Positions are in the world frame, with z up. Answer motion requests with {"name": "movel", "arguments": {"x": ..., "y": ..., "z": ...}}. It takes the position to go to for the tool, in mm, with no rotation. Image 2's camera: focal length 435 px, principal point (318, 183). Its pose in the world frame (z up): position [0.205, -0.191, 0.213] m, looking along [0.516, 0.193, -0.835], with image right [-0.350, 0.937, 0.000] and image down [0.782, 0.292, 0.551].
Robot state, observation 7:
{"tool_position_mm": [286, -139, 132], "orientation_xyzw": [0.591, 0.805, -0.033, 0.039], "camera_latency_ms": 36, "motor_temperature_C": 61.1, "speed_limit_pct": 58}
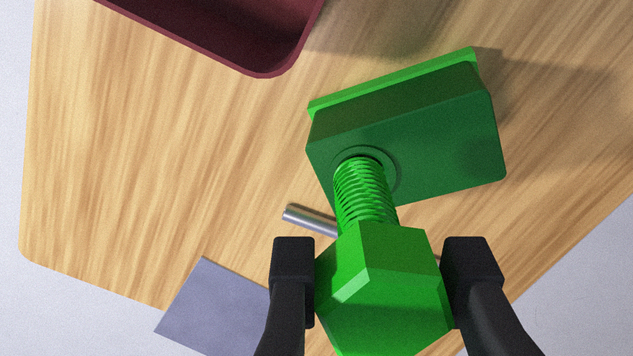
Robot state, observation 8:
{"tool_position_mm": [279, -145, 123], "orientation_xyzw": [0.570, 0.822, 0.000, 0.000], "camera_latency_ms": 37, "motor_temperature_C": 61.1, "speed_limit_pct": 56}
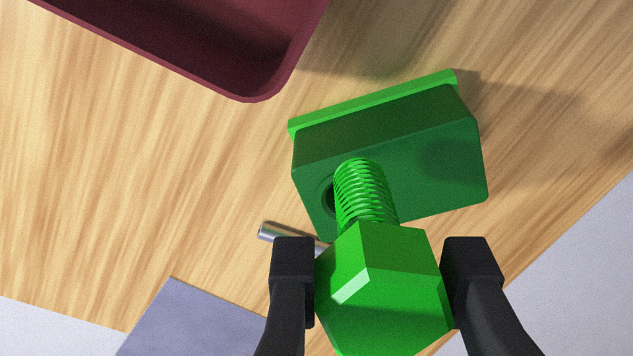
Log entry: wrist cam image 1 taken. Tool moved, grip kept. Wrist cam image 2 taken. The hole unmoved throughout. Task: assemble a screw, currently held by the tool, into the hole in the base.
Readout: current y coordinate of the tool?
-145

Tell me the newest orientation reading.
[0.570, 0.822, 0.000, 0.000]

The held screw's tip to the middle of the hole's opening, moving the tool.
{"name": "movel", "arguments": {"x": 305, "y": -137, "z": 100}}

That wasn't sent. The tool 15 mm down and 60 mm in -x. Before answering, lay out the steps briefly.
Now at [279, -145, 123]
Move by [-60, 0, -15]
x: 279 - 60 = 219
y: -145 + 0 = -145
z: 123 - 15 = 108
So: {"name": "movel", "arguments": {"x": 219, "y": -145, "z": 108}}

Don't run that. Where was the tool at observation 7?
[286, -139, 132]
